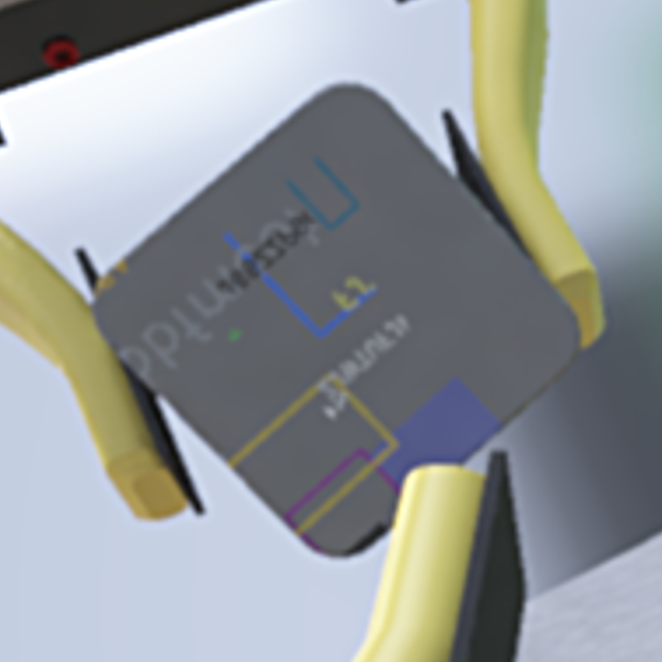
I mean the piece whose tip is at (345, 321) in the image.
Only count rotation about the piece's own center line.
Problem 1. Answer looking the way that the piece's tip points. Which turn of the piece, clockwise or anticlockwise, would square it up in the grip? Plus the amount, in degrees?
Anticlockwise, 19.2 degrees
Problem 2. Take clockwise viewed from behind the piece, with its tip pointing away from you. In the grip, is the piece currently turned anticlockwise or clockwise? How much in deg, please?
Clockwise, 19.2 degrees
